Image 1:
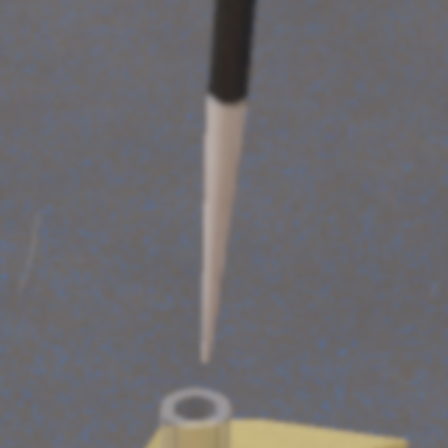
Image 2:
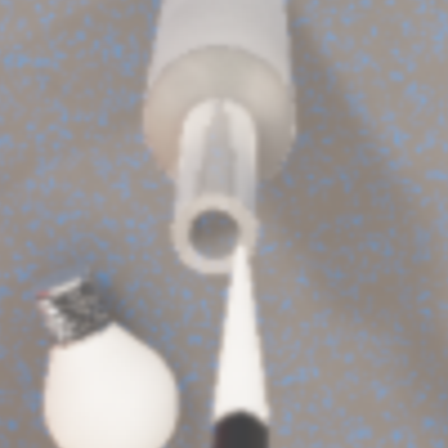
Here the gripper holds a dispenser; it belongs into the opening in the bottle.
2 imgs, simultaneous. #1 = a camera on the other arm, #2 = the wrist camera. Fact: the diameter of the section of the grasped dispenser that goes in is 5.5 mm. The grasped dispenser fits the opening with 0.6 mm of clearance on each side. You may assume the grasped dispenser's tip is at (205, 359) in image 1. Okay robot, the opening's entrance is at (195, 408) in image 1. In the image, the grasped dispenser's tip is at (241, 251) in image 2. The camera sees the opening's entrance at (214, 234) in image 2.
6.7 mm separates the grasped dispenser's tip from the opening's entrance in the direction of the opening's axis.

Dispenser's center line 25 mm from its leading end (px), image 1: (217, 215)
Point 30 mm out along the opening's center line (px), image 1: (195, 231)
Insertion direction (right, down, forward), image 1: [-0.05, 0.84, 0.54]
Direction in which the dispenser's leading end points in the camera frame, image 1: [-0.12, 0.82, 0.56]
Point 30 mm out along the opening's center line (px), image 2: (211, 323)
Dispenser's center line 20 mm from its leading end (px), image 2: (240, 324)
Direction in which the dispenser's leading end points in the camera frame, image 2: [-0.01, -0.49, 0.87]
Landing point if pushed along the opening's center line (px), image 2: (241, 233)
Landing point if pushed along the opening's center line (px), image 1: (205, 397)

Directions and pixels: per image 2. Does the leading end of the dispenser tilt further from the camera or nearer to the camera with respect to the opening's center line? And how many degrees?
4 degrees nearer

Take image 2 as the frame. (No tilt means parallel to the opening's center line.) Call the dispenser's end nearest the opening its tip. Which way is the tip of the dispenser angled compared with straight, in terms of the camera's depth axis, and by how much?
Toward the camera, 4°

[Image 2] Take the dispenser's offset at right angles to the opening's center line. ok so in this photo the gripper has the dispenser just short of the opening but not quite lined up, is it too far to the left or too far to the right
too far to the right
